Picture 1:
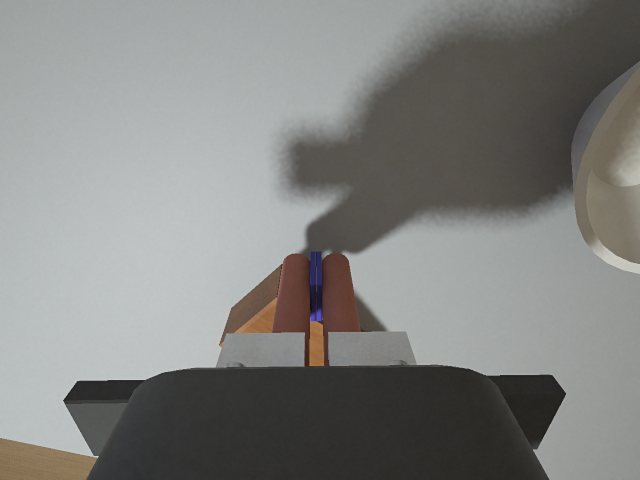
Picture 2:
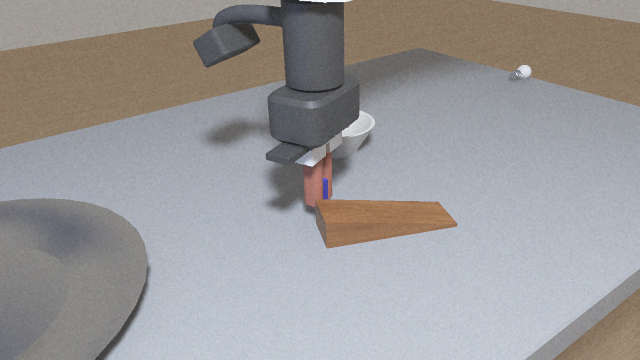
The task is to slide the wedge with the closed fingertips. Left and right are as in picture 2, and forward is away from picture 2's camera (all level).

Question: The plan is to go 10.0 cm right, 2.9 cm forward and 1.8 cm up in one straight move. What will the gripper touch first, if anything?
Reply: Nothing
